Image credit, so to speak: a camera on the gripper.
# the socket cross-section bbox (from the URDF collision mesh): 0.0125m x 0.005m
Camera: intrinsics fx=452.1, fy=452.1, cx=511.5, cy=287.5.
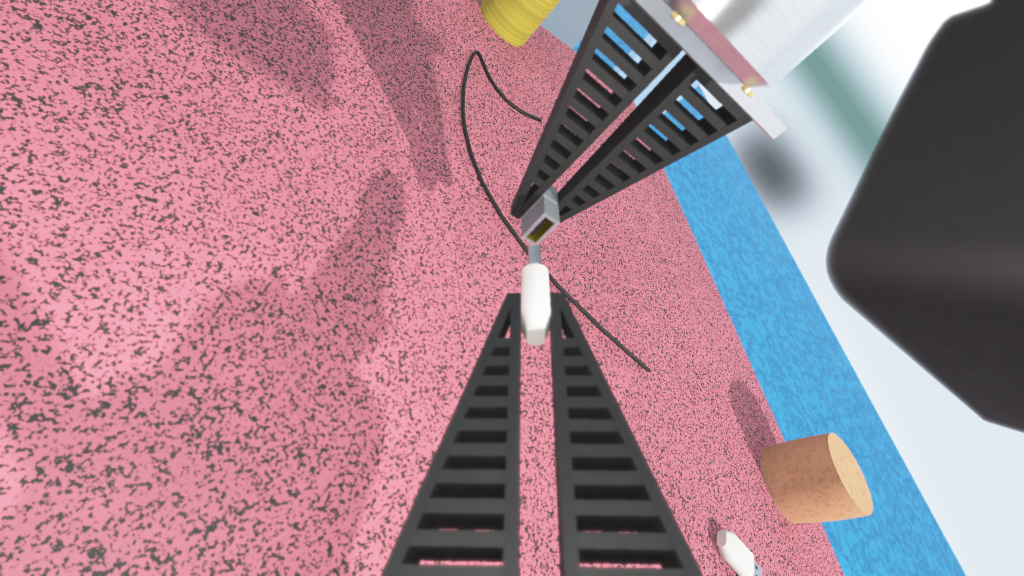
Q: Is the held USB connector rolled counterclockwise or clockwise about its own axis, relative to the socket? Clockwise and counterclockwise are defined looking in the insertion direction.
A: Counterclockwise
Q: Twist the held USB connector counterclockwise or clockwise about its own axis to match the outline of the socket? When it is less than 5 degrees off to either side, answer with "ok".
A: Clockwise
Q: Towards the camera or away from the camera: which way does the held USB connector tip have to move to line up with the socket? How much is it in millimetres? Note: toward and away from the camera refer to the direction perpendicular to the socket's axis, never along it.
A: 4.7 mm away
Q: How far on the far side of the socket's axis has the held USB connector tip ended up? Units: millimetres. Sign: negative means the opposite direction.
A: -4.7
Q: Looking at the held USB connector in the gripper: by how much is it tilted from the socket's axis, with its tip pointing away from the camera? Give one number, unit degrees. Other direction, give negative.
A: -5
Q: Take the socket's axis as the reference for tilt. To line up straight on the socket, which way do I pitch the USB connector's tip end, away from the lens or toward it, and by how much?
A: Away from the lens, 5°
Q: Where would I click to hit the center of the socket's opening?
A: (540, 230)
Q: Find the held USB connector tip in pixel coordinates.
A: (534, 256)
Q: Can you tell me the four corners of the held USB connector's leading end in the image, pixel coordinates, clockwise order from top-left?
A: (528, 244), (540, 244), (539, 267), (528, 267)
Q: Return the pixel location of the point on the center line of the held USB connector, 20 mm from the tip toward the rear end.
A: (534, 296)
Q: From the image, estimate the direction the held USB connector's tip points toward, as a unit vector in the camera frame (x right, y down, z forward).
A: [0.02, -0.74, 0.68]
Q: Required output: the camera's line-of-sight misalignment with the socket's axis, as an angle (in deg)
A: 35
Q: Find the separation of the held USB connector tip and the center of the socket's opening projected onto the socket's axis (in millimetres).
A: 23.3
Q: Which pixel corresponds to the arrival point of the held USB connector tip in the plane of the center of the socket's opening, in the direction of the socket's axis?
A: (533, 221)
